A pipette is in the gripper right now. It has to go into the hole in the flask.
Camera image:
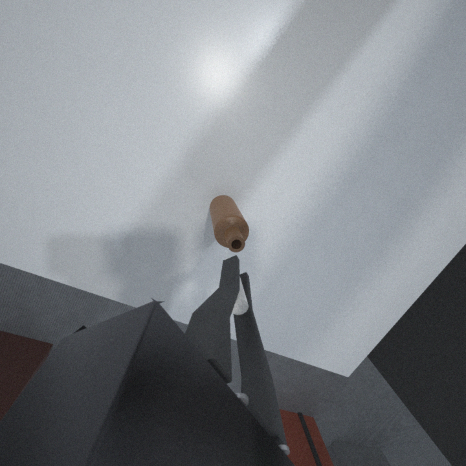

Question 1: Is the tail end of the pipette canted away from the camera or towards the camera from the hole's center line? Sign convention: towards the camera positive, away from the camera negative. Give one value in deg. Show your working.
Tip at (226, 250)
50 mm back along its center line: (234, 284)
If it were straight, that would be at (235, 285)
The difference has a component of 1.6 px towards the camera
At about 1.38 px/mm, that's 1.6 / 1.38 = 1.2 mm
Its tail end leans asin(1.2 / 50) = 1° that way, so its tip points away from the camera
=> 1
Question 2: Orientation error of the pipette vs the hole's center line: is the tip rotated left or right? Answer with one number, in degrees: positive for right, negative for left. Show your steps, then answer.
Tip at (226, 250)
50 mm back along its center line: (234, 284)
If it were straight, that would be at (235, 285)
The difference has a component of 1.0 px left
At about 1.64 px/mm, that's 1.0 / 1.64 = 0.6 mm
Its tail end leans asin(0.6 / 50) = 1° that way, so its tip points right
=> 1
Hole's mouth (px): (236, 244)
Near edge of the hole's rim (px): (235, 239)
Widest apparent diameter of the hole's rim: 11 px
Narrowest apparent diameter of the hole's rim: 9 px
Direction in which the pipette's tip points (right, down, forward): [-0.14, -0.35, 0.93]
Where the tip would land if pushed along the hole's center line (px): (225, 249)
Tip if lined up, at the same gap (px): (236, 245)
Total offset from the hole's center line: 9.6 mm
